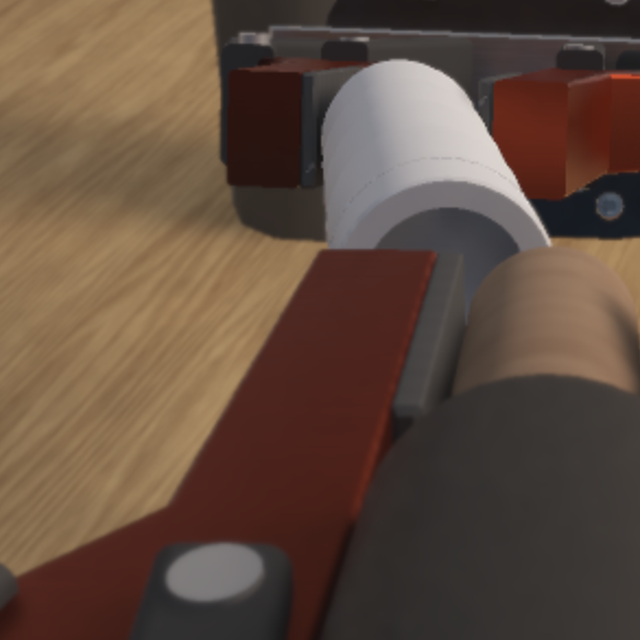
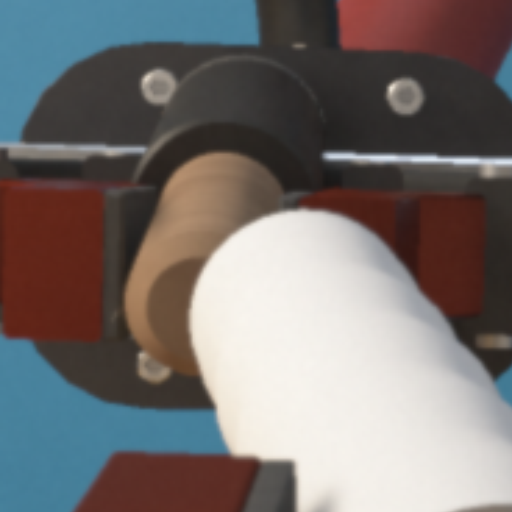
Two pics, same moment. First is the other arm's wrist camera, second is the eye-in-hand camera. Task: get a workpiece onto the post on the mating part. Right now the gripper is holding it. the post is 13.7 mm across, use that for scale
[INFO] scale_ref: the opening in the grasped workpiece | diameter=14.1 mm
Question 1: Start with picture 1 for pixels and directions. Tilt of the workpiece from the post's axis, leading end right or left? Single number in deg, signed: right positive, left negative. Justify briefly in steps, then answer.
Leading end at (446, 288)
50 mm back along its center line: (409, 167)
If it were straight, that would be at (478, 166)
The difference has a component of 67.5 px left
At about 8.82 px/mm, that's 67.5 / 8.82 = 7.7 mm
Its tail end leans asin(7.7 / 50) = 9° that way, so its leading end points right
Final answer: 9
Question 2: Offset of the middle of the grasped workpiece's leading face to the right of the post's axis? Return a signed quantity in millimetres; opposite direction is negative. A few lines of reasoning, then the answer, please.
Leading end at (446, 288), post at (552, 321)
Gap along the axis ≈ 6.2 mm
Pushed straight on, it lands at (440, 309)
Its miss has a component of 112.8 px left
Scale that way ≈ 12.34 px/mm
Offset = 112.8 / 12.34 = 9.1 mm
Final answer: -9.1
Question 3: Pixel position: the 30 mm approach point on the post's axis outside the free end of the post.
(555, 231)
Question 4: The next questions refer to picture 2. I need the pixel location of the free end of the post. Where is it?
(200, 309)
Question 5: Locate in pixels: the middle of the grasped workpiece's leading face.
(301, 317)
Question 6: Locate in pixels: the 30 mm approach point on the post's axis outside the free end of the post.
(176, 408)
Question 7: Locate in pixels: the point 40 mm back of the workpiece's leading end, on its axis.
(382, 462)
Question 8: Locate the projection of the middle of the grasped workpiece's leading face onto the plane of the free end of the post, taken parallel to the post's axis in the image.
(303, 299)
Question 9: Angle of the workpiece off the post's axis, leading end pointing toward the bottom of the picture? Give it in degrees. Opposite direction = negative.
0
